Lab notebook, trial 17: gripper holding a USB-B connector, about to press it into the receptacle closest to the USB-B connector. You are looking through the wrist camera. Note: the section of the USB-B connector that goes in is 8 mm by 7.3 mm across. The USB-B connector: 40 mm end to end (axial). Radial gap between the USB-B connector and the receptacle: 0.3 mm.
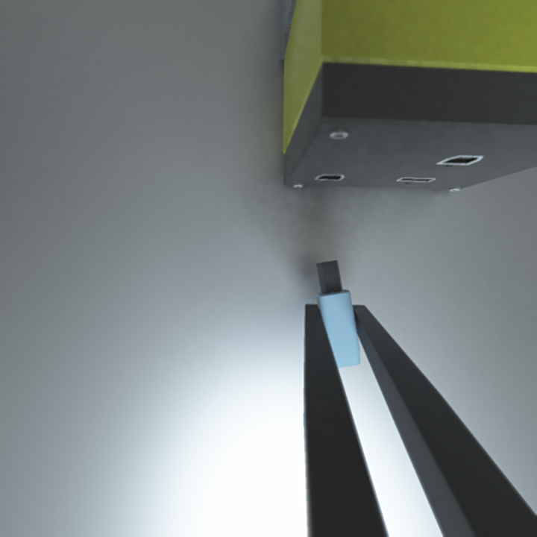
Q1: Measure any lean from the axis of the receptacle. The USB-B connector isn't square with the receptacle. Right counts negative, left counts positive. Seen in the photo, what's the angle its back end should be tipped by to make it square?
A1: 11°
